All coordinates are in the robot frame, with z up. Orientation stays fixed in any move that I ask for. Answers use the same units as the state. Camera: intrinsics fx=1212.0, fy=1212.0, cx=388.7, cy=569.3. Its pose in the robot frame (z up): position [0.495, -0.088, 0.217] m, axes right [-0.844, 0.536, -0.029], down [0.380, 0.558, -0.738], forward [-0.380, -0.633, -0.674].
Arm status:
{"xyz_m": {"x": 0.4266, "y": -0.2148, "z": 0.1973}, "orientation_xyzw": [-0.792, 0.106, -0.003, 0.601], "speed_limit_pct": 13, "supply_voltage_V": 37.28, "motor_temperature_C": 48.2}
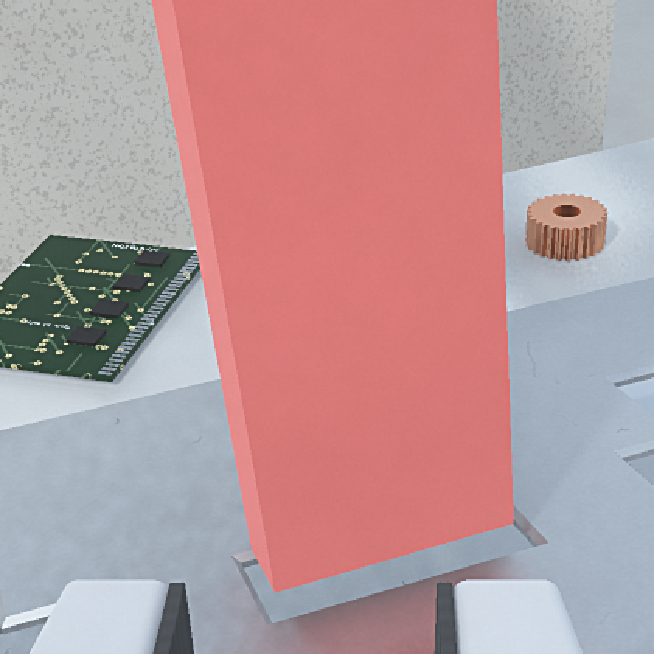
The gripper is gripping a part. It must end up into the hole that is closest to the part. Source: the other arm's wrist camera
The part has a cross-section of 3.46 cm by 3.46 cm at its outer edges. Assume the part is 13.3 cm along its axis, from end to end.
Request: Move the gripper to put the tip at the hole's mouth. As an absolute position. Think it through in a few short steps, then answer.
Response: Now at {"x": 0.4266, "y": -0.2148, "z": 0.1973}
Move by {"x": -0.0016, "y": -0.0011, "z": -0.0040}
x: 0.4266 - 0.0016 = 0.4250
y: -0.2148 - 0.0011 = -0.2159
z: 0.1973 - 0.0040 = 0.1933
So: {"x": 0.4250, "y": -0.2159, "z": 0.1933}
